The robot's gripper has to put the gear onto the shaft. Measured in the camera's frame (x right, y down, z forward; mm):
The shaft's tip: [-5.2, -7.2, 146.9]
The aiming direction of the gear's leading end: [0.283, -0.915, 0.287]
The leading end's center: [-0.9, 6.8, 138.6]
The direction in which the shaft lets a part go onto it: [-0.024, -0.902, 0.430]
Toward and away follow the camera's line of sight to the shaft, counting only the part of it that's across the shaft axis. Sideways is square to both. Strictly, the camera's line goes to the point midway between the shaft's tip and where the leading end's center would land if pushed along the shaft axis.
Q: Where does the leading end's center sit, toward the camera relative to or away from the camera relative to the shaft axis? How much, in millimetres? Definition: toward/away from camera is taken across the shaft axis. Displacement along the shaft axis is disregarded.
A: Toward, 1.6 mm

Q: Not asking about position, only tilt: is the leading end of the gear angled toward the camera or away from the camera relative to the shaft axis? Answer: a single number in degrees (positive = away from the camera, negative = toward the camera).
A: -8

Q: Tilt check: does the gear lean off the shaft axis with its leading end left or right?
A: Right

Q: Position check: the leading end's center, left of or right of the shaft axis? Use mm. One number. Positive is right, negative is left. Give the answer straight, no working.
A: 3.8
